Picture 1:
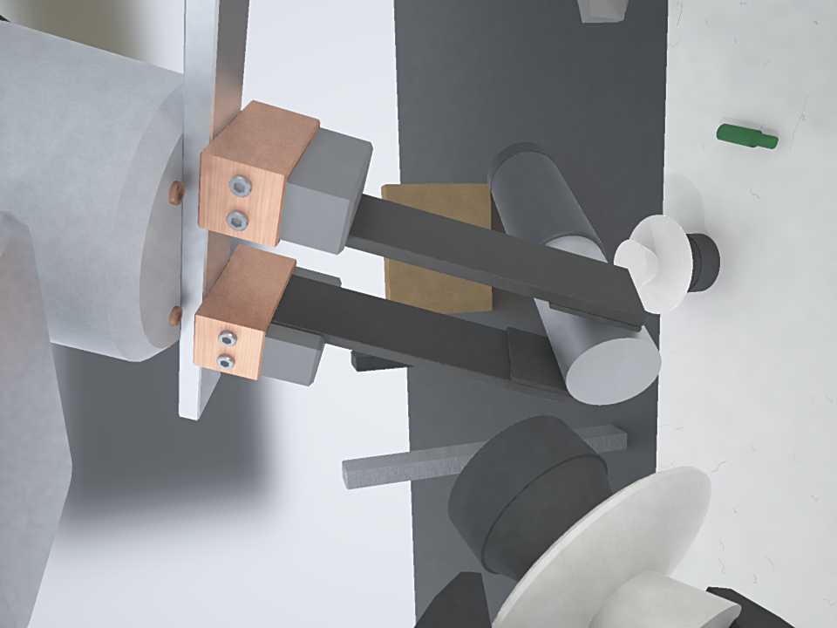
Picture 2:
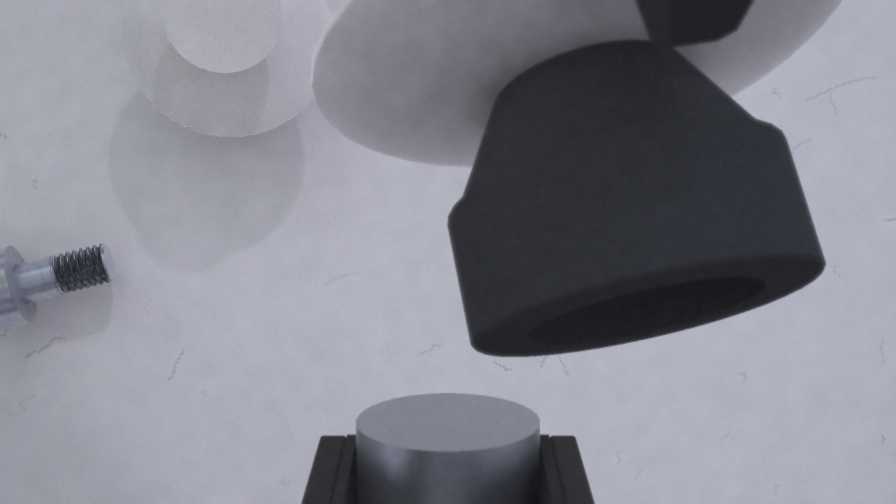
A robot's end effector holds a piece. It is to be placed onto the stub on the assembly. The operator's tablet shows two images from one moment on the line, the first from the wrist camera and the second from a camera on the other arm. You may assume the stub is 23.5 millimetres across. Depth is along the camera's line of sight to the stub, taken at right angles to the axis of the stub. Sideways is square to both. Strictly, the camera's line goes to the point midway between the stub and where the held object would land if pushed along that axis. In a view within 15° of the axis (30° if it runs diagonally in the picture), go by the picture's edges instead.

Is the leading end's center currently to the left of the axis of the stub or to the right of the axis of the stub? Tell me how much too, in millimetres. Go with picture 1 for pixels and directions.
Left, 30.7 mm

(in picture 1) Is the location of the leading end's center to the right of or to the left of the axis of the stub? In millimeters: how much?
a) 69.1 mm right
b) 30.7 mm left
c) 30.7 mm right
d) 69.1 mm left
b

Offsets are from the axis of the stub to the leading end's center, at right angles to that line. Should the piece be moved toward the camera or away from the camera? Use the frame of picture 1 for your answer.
toward the camera

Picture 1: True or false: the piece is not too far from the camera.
False
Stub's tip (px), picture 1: (613, 373)
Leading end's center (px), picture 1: (510, 474)
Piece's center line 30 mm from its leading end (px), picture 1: (604, 582)
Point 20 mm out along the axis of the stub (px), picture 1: (644, 439)
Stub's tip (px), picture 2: (448, 419)
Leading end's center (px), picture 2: (643, 314)
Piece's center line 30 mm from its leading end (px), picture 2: (576, 48)
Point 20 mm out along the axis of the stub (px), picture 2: (448, 264)
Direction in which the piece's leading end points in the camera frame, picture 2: [0.18, 0.94, -0.28]
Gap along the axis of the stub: 18.6 mm
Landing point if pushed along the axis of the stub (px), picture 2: (638, 493)
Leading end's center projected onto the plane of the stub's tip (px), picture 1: (496, 412)

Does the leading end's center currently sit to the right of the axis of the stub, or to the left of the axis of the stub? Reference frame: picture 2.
Right

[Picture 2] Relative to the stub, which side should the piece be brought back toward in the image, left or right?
Left
